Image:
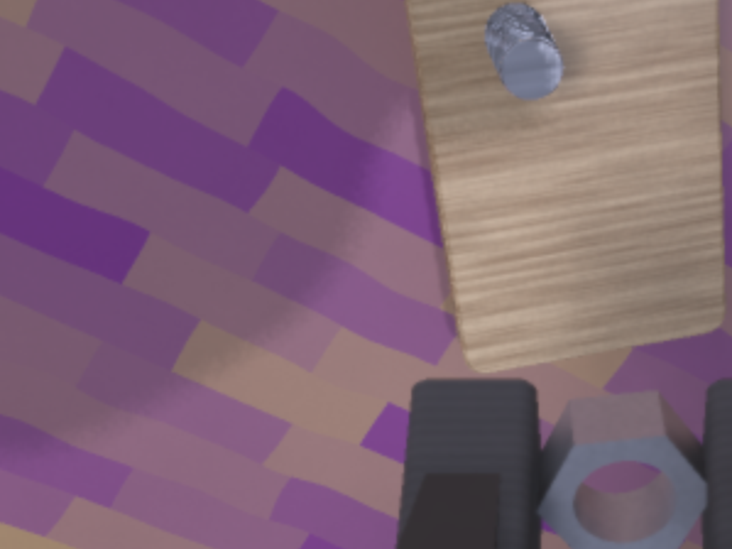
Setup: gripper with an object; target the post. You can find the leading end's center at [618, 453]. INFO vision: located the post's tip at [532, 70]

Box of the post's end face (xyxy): [500, 39, 563, 101]
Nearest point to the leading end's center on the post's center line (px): [678, 384]
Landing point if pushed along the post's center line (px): [492, 125]
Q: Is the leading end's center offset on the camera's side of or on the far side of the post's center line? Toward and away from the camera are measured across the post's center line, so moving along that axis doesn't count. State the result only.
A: Far side
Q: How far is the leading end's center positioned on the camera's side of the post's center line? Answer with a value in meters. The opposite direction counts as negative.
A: -0.0044
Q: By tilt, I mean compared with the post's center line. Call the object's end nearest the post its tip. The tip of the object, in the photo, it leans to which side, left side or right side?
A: right
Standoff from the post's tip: 0.0684 m
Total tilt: 8.4 deg
